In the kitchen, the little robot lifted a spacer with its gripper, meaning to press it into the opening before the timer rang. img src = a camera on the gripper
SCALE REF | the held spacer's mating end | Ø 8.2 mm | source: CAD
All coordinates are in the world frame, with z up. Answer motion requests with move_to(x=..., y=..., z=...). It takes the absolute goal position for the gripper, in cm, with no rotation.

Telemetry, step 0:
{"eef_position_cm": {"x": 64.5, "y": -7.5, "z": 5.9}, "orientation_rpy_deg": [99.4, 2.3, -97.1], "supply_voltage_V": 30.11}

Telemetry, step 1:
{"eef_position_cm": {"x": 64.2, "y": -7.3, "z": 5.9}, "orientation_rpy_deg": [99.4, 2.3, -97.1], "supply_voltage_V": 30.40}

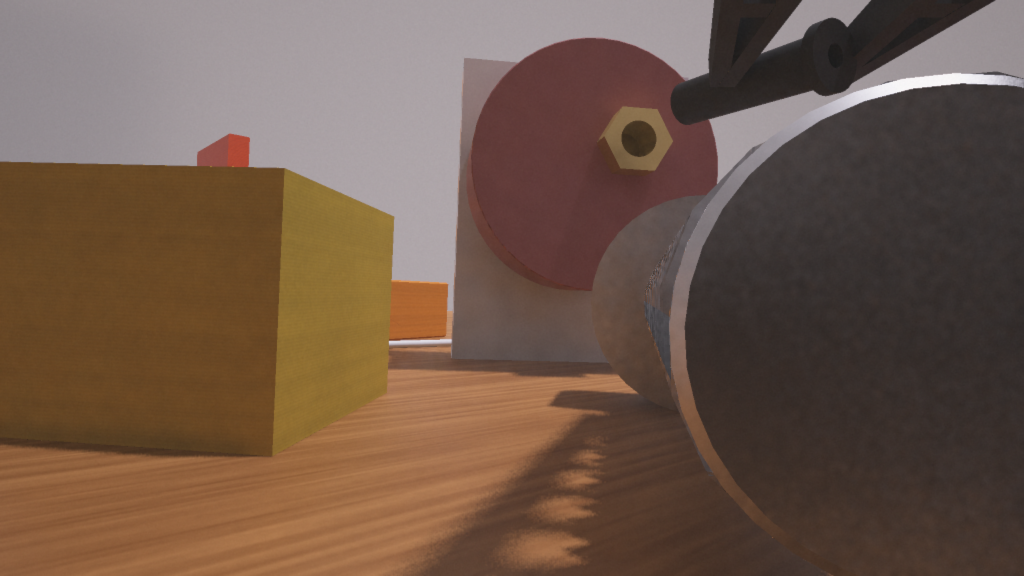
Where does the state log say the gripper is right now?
{"x": 64.2, "y": -7.3, "z": 5.9}

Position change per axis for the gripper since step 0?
{"x": -0.3, "y": 0.2, "z": 0.0}
